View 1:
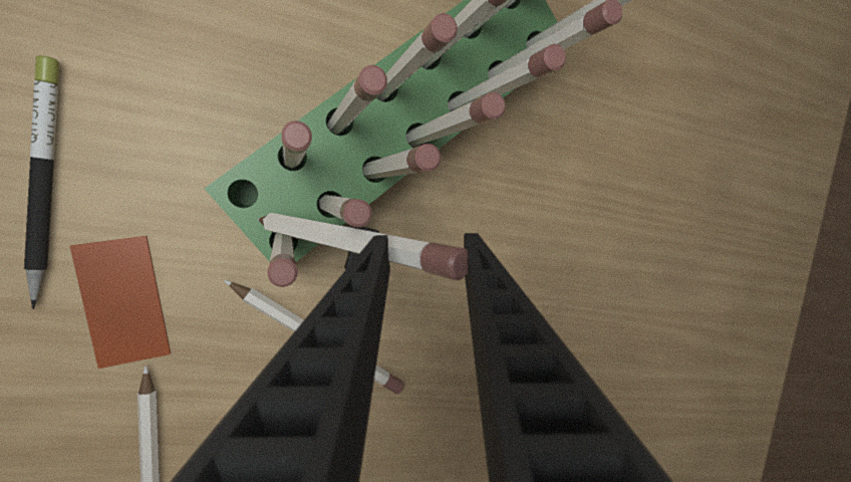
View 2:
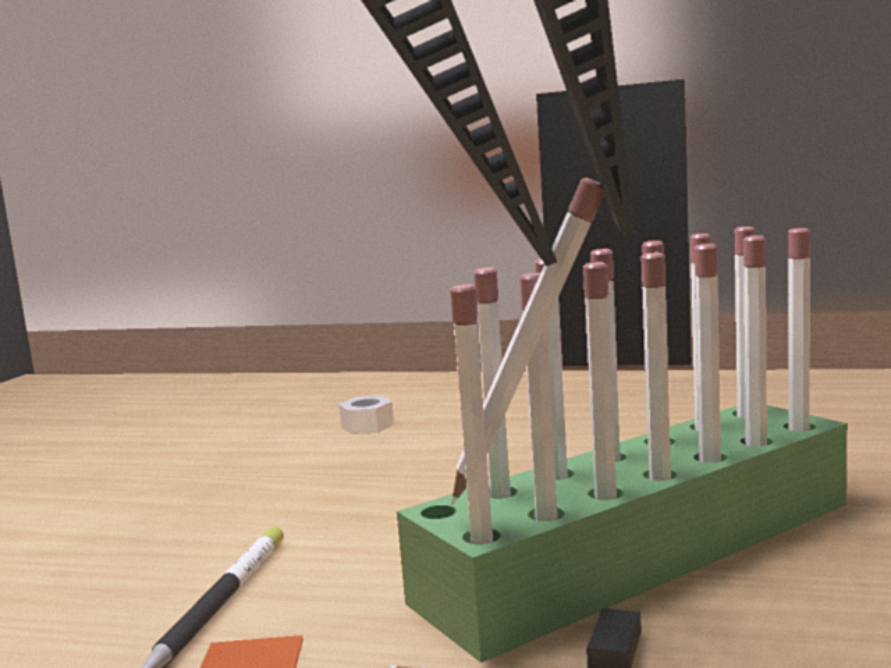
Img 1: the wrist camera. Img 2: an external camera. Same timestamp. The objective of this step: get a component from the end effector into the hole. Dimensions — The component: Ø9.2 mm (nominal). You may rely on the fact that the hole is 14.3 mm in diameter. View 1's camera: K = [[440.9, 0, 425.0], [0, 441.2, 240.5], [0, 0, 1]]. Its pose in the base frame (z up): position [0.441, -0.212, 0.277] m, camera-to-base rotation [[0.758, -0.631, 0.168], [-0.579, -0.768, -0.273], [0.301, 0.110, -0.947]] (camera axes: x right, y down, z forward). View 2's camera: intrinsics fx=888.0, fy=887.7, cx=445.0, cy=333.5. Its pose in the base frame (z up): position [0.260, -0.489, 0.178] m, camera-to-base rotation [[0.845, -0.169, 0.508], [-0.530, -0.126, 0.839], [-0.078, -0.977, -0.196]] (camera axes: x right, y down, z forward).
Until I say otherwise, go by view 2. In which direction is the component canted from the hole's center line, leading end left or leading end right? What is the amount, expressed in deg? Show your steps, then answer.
Leading end at x=452, y=504
50 mm back along its center line: x=503, y=389
If it were straight, that would be at x=441, y=376
The difference has a component of 59.6 px right
At about 2.73 px/mm, that's 59.6 / 2.73 = 21.8 mm
Its back end leans asin(21.8 / 50) = 26° that way, so its leading end points left
=> left, 26 deg

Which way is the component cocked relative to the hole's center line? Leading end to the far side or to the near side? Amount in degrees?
far side, 7 deg

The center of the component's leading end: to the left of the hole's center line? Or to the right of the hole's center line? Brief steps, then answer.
Leading end at x=452, y=504, hole at x=438, y=511
Gap along the axis ≈ 8.1 mm
Pushed straight in, it lands at x=453, y=524
Its miss has a component of 14.3 px right
Scale that way ≈ 2.57 px/mm
Offset = 14.3 / 2.57 = 5.6 mm
=> right

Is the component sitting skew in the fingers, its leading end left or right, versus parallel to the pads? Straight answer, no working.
left

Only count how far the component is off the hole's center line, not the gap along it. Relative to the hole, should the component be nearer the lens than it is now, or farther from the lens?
Farther

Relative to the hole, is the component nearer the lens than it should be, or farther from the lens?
Nearer
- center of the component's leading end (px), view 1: x=258, y=219
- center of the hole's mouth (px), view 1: x=242, y=193
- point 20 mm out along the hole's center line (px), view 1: x=238, y=194
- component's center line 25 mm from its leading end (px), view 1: x=282, y=224
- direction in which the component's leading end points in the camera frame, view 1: [-0.70, -0.13, 0.71]
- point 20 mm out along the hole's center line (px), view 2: x=434, y=464
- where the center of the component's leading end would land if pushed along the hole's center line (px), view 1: x=259, y=218
